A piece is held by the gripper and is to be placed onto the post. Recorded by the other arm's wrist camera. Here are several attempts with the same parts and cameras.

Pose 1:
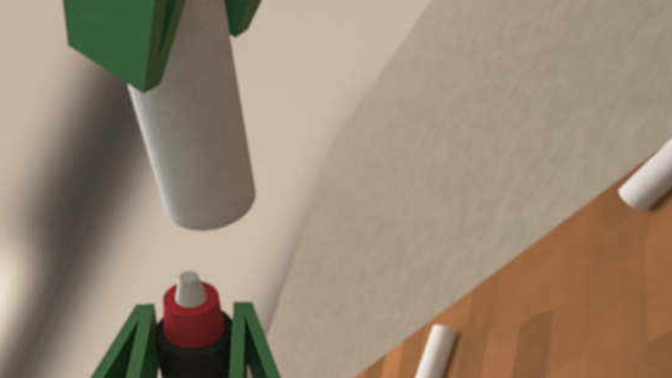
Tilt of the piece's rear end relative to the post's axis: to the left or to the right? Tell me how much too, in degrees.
Left, 6.5°
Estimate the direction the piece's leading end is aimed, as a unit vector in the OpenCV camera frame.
[0.14, 0.65, 0.75]

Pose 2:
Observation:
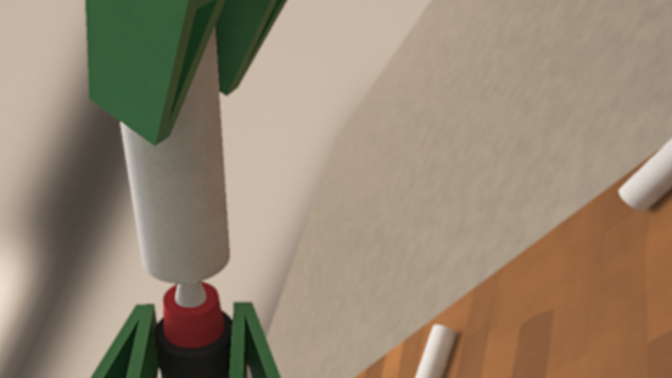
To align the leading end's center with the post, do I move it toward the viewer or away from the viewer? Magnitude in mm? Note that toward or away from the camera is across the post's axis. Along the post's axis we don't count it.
0.0 mm
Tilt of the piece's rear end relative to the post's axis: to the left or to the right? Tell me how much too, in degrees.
0.0°
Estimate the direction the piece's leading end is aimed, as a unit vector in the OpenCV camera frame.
[0.05, 0.79, 0.61]
